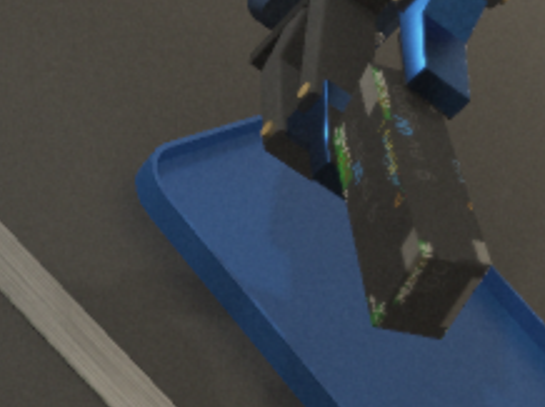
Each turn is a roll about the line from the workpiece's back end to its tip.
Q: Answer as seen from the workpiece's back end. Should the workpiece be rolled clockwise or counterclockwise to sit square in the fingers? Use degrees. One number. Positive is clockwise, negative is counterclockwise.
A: -17

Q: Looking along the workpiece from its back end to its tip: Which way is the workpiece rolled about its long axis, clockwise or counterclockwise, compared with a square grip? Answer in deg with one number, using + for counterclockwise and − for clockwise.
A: -17

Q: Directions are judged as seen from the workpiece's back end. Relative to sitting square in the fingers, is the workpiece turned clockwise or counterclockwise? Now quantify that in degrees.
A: clockwise, 17°

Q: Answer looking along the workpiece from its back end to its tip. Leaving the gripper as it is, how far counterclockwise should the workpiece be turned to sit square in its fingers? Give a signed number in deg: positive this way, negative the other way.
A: +17
